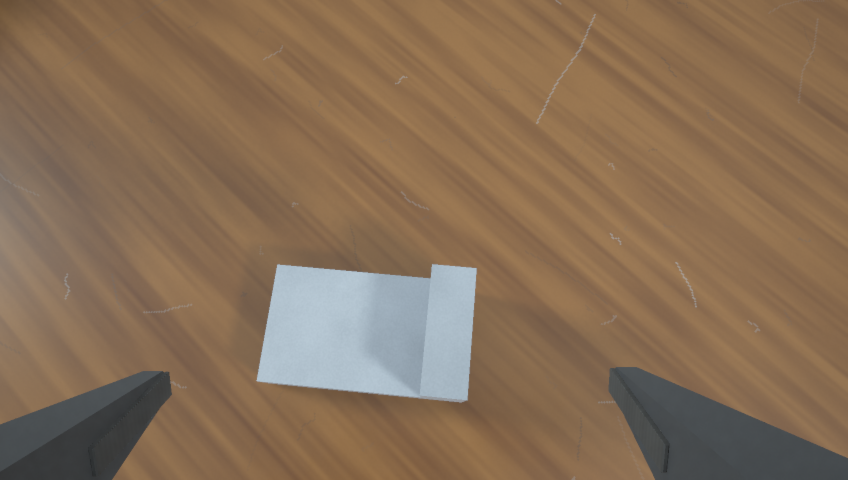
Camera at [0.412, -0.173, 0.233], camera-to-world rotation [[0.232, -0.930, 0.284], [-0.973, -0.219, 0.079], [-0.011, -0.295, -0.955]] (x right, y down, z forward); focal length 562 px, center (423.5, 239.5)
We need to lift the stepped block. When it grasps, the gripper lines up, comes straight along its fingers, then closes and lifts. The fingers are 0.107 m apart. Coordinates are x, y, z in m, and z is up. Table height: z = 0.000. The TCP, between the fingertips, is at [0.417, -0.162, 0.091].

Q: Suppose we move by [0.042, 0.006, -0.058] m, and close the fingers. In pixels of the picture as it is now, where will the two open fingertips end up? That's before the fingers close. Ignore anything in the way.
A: [267, 273] and [560, 270]

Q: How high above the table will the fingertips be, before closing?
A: 0.033 m

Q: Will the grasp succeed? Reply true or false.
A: true

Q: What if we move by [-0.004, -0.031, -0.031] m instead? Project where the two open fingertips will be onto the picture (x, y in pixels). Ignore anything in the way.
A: [313, 426] and [683, 423]

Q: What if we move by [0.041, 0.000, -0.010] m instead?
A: [239, 239] and [617, 235]

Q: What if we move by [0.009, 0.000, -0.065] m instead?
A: [259, 368] and [556, 365]

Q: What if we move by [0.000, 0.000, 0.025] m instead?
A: [115, 378] and [646, 373]

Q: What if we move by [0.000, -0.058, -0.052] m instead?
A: [408, 433] and [737, 431]

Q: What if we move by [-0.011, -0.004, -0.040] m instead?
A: [228, 429] and [578, 426]
